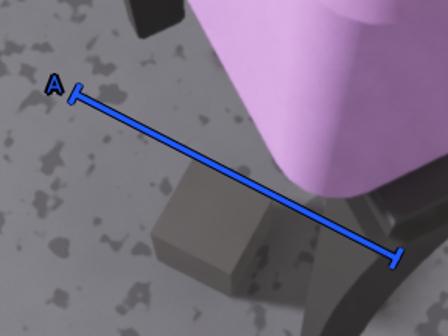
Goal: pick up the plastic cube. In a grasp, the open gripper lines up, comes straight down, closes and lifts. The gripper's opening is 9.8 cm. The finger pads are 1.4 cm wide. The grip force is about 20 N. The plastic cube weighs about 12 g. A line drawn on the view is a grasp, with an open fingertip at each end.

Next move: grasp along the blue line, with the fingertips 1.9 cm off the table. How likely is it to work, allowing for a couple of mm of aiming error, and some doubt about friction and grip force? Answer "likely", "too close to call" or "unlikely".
likely
